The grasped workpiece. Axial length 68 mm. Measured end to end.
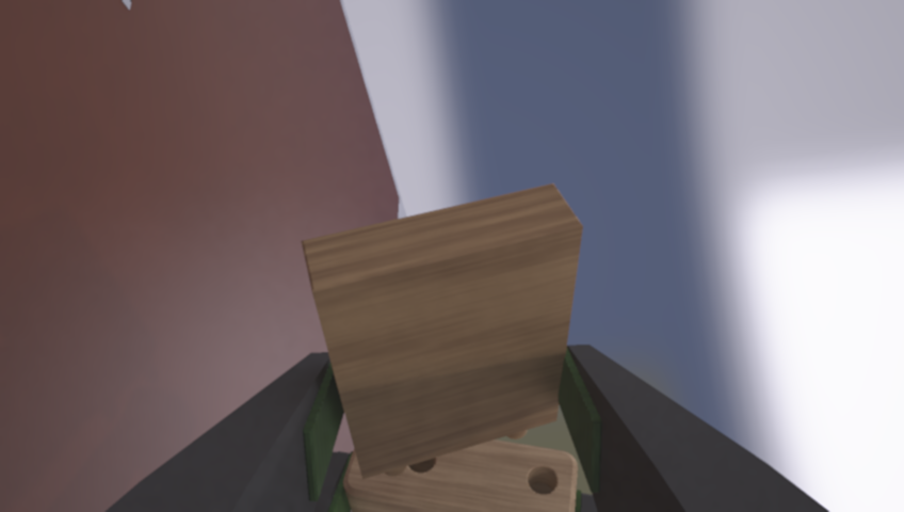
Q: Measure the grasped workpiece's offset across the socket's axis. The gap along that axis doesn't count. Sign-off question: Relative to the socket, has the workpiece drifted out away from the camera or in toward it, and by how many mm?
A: Out away from the camera, 1.8 mm

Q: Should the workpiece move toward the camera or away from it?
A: toward

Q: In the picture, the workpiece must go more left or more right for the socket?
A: More right

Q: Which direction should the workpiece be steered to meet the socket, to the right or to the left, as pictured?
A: It should be steered to the right.

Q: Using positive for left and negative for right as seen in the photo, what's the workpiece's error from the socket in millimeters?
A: +5.7 mm

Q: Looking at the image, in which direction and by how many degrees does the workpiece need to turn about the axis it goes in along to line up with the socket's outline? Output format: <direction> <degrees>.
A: clockwise 29

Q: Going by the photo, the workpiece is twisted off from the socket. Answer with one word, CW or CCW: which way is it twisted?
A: CCW

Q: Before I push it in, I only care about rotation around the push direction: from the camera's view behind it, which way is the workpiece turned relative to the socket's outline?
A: Counterclockwise

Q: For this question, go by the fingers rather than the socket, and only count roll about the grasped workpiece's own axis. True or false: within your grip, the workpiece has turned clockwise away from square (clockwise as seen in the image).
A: False

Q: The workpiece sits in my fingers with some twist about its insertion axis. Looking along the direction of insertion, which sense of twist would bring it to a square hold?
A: Clockwise
